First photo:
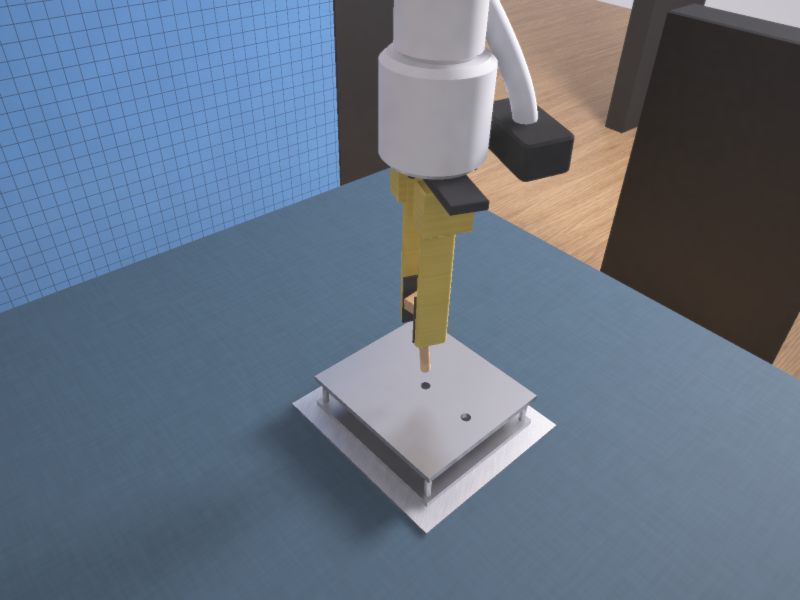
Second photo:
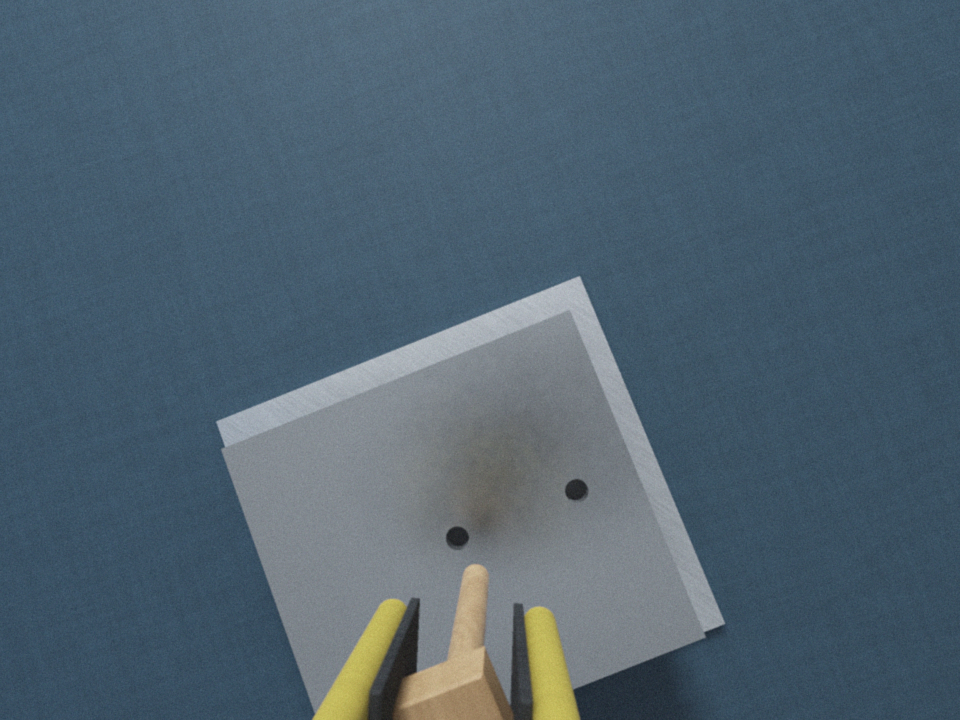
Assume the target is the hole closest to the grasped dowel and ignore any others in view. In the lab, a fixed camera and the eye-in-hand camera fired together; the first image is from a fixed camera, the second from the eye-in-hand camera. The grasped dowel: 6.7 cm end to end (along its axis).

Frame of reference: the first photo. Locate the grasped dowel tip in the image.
(425, 368)
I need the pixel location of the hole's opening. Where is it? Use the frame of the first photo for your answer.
(425, 385)
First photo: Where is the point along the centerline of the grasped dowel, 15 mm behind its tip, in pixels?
(424, 354)
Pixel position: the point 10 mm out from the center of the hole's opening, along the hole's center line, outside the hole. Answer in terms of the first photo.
(426, 376)
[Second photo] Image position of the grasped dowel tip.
(475, 577)
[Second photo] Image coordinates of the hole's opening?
(457, 538)
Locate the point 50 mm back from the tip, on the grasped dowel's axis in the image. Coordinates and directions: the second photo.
(462, 680)
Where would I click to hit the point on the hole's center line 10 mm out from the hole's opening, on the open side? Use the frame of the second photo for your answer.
(454, 546)
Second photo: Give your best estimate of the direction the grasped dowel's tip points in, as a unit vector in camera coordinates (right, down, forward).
[0.04, -0.01, 1.00]
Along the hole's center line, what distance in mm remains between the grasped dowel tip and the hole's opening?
26.1 mm
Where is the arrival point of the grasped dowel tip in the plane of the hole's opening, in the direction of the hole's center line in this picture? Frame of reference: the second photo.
(479, 552)
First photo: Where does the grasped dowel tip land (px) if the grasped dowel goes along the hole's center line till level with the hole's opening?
(423, 393)
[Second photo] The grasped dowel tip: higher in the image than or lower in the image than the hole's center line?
Lower
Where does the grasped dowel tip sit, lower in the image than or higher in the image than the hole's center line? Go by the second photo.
Lower
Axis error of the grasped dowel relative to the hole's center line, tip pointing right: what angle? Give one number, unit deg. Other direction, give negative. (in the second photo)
0
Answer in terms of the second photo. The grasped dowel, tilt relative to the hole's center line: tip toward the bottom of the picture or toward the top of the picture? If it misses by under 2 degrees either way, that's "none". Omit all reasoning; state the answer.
Up
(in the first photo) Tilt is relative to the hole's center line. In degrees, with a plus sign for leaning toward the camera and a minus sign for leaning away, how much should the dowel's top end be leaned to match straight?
-2°
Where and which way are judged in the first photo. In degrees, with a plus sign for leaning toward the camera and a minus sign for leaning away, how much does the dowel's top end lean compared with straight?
+2°
